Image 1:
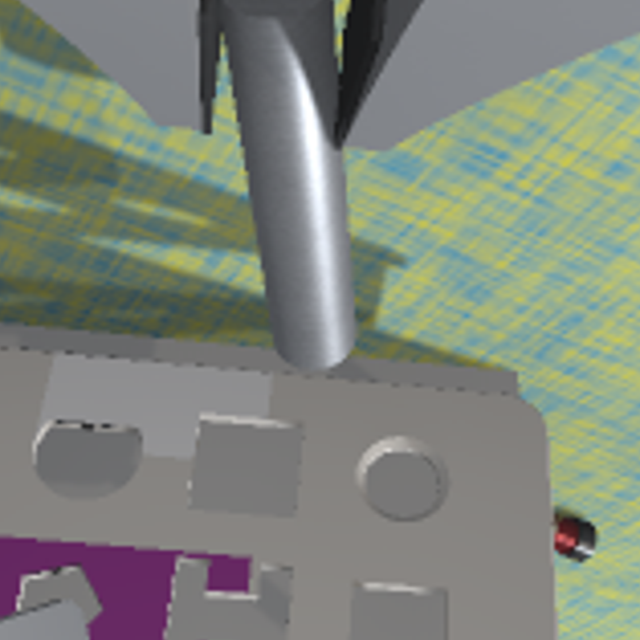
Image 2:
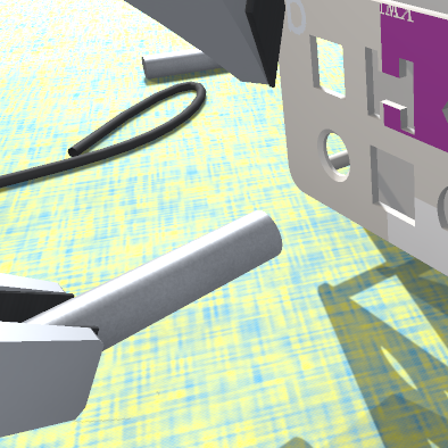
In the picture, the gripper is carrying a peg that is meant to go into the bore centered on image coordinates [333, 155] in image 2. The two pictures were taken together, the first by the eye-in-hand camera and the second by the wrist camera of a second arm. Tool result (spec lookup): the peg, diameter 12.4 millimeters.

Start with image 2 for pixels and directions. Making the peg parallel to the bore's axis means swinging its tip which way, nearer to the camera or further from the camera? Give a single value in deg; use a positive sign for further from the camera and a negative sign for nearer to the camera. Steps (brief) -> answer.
Tip at [265, 233]
30 mm back along its center line: [155, 289]
If it were straight, that would be at [146, 280]
The difference has a component of 4.4 px nearer to the camera
At about 1.37 px/mm, that's 4.4 / 1.37 = 3.2 mm
Its rear end leans asin(3.2 / 30) = 6° that way, so its tip points further from the camera
Final answer: -6

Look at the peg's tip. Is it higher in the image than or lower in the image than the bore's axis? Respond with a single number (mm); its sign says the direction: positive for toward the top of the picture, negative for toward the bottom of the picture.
-13.1

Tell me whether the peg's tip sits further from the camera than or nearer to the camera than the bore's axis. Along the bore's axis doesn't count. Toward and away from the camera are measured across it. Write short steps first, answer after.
Image 2: tip at [265, 233], bore at [333, 155]
Image 1: tip at [314, 334], bore at [403, 478]
Let g be the gap along the axis, d the offset away from image 2's camera, and s the offset downward in image 2
s ≈ 13.1 mm
In image 2 it looks 21.7 mm out along the axis: 0.86 g + 0.51 d - 0.02 s = 21.7
In image 1 it looks -18.2 mm across the axis (right is positive): 0.74 d - 0.67 s = -18.2
Solving: g = 33.1 mm, d = -12.7 mm
Final answer: nearer

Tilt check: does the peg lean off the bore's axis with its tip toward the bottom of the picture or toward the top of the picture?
up
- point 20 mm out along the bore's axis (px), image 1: [419, 419]
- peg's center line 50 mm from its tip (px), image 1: [286, 88]
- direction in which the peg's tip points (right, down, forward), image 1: [0.03, 0.63, 0.78]
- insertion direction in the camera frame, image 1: [-0.11, 0.60, 0.79]
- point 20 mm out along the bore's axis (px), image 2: [272, 176]
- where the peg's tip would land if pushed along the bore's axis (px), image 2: [372, 191]
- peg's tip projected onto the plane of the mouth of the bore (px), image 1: [301, 442]

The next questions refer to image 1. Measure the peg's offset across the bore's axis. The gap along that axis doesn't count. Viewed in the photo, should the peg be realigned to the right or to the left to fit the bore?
Right

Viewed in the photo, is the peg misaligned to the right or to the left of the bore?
Left

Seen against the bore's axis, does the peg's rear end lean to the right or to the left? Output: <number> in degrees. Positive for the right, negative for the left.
-8

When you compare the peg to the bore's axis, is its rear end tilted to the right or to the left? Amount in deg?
left, 8°
